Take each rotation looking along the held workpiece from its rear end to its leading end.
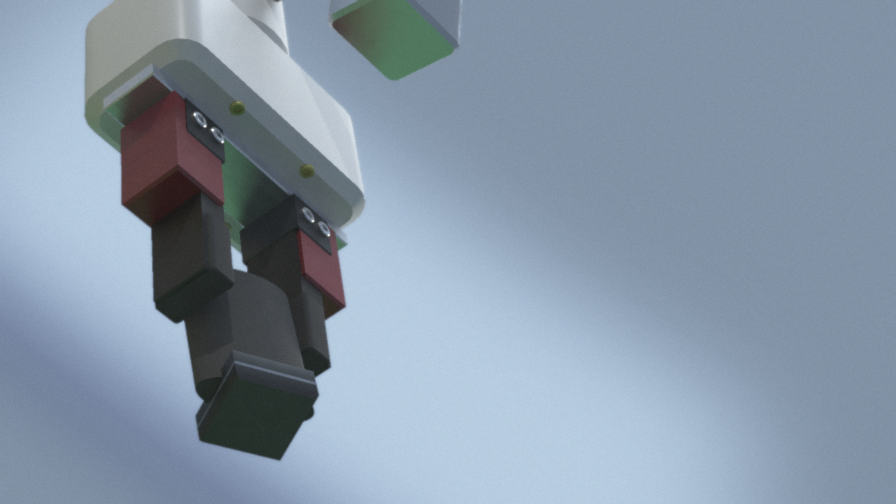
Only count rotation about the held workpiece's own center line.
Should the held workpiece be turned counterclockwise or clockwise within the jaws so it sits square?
counterclockwise
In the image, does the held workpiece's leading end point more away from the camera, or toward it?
toward
